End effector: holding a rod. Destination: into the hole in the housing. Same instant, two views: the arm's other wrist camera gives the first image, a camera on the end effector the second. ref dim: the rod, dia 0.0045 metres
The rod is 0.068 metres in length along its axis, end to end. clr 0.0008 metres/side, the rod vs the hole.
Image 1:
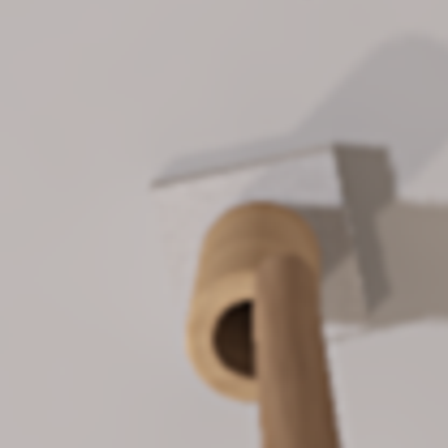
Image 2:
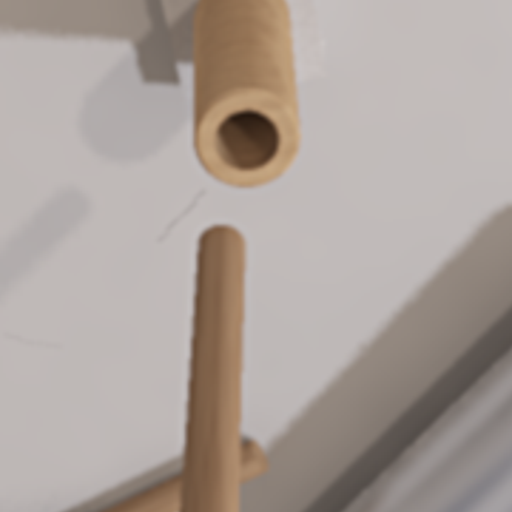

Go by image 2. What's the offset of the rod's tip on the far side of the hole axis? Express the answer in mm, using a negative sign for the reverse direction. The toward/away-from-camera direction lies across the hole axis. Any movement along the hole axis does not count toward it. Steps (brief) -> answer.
Image 2: tip at (221, 245), hole at (247, 140)
Image 1: tip at (284, 284), hole at (253, 338)
Let g be the gap along the axis, d the offset away from image 2's camera, and s the offset to the right in image 2
s ≈ -2.6 mm
In image 2 it looks 9.1 mm out along the axis: 0.46 g + 0.89 d + 0.01 s = 9.1
In image 1 it looks -4.0 mm out along the axis: 0.25 g - 0.96 d + 0.12 s = -4.0
Solving: g = 8.2 mm, d = 6.0 mm
Answer: 6.0
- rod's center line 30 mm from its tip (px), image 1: (296, 399)
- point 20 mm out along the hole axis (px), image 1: (246, 414)
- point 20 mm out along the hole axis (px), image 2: (251, 252)
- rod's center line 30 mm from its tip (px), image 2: (212, 442)
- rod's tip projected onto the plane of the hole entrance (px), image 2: (220, 200)
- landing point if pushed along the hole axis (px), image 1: (285, 257)
